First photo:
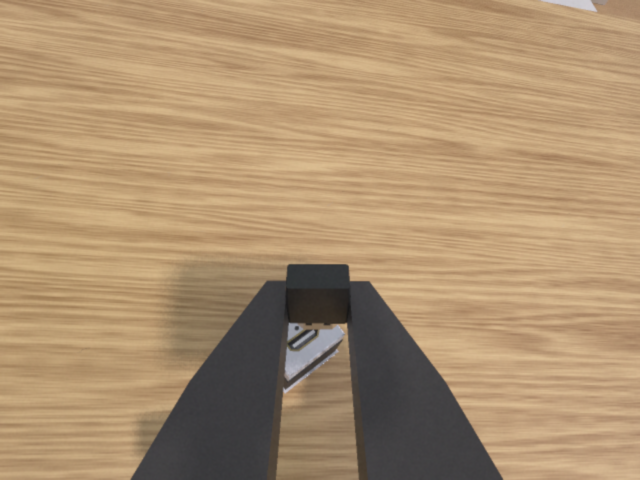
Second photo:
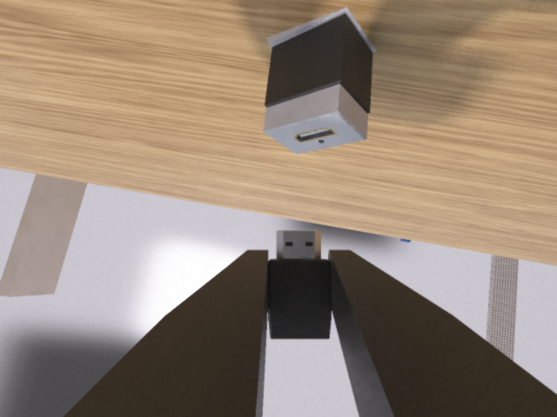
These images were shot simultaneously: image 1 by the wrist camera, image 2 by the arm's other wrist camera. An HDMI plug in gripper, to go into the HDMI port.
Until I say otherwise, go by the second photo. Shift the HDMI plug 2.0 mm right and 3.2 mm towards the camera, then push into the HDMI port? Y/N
No. That move goes the wrong way. Tilt the HDMI plug's rear end 6° left and 9° towards the camera, pivoting on its leading end. Roll it 38° counterclockwise, as seen from its rear end. Move the HDMI plug 2.0 mm right and 3.2 mm away from the camera. Then guide it straight in.
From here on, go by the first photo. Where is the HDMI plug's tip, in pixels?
(317, 323)
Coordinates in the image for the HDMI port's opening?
(304, 338)
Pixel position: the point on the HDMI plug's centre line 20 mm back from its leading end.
(318, 296)
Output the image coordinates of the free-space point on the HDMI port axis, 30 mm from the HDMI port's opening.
(310, 318)
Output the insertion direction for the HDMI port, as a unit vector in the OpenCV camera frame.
[-0.11, 0.45, 0.89]
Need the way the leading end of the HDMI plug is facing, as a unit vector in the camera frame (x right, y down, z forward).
[-0.01, 0.58, 0.81]
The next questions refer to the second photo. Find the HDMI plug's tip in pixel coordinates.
(298, 230)
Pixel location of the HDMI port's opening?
(313, 134)
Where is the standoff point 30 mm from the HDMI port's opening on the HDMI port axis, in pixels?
(306, 217)
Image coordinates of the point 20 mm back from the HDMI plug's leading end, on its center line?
(299, 294)
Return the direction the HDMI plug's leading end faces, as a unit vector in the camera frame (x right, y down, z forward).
[0.00, -0.99, 0.10]
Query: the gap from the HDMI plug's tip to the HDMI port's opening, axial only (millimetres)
35.2
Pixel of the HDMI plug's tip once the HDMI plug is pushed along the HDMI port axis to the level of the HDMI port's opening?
(308, 130)
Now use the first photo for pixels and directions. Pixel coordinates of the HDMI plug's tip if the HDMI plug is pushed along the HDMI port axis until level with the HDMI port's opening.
(309, 345)
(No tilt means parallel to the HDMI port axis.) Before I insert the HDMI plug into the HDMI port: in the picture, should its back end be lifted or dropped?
Dropped
